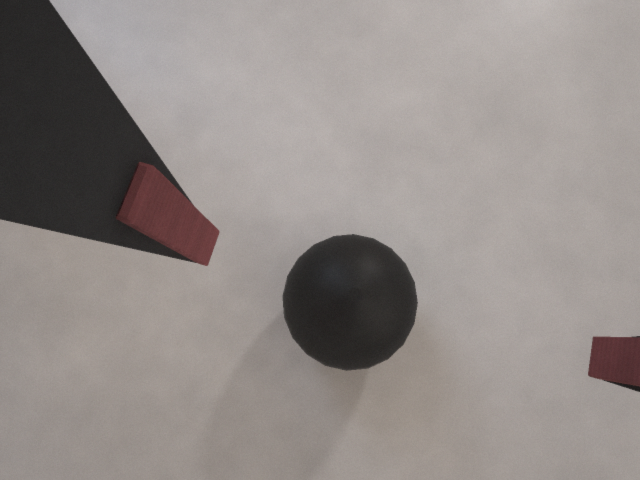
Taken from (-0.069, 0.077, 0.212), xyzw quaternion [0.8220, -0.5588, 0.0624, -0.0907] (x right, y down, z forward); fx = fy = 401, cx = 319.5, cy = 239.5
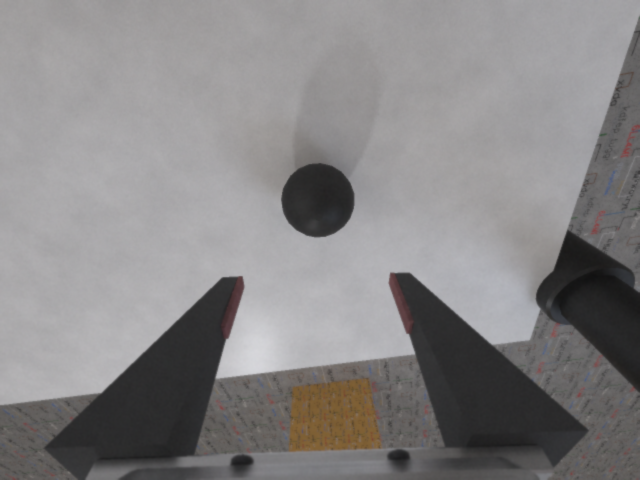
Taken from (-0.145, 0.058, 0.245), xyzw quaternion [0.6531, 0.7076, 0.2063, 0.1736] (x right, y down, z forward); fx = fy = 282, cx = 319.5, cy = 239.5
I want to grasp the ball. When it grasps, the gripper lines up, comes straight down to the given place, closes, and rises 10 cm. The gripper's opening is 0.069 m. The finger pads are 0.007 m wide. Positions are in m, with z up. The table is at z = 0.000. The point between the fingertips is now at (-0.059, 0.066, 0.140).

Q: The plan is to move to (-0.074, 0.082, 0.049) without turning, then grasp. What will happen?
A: It slips out as the fingers close.

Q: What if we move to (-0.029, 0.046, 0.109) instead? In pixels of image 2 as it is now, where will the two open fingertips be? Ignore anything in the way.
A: (224, 286) and (336, 283)

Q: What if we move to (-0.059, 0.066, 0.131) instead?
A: (247, 270) and (385, 266)

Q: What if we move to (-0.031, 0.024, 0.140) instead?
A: (164, 319) and (298, 316)

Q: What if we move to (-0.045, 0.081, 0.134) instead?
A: (276, 297) and (408, 294)
